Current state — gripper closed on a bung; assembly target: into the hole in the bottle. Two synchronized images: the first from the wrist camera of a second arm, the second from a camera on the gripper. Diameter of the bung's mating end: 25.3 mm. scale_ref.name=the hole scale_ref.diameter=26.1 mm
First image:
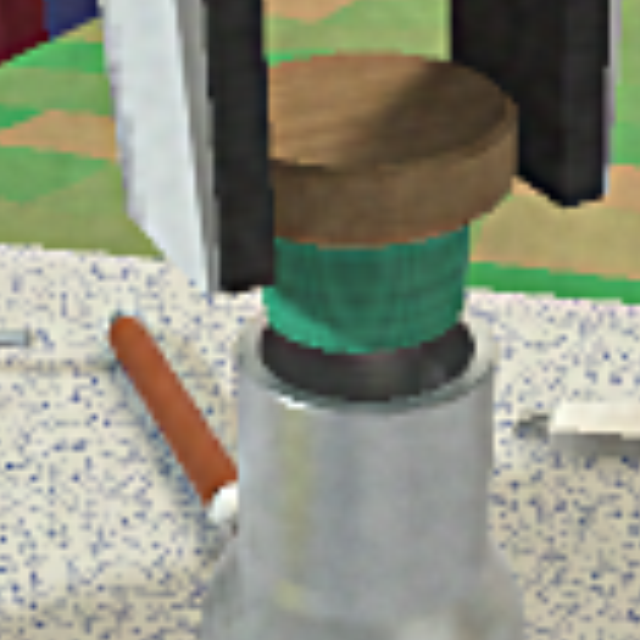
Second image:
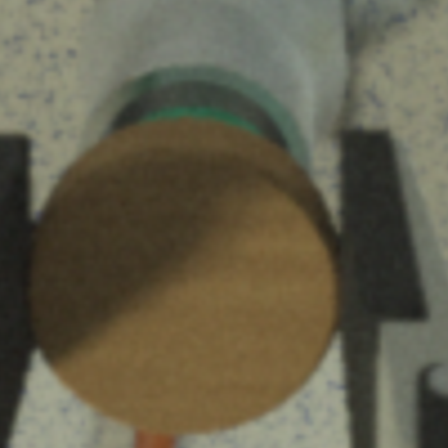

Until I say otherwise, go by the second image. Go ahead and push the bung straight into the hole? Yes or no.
Yes. It's lined up and straight, so guide it straight in.
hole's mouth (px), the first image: [366, 344]
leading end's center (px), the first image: [364, 301]
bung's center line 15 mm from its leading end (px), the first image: [361, 187]
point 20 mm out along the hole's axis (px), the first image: [368, 193]
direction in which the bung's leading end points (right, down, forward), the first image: [0.01, 0.91, 0.42]
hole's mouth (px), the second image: [193, 175]
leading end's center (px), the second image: [192, 194]
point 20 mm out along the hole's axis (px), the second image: [181, 247]
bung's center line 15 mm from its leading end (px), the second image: [187, 253]
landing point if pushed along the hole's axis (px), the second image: [196, 175]
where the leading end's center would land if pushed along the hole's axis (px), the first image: [364, 345]
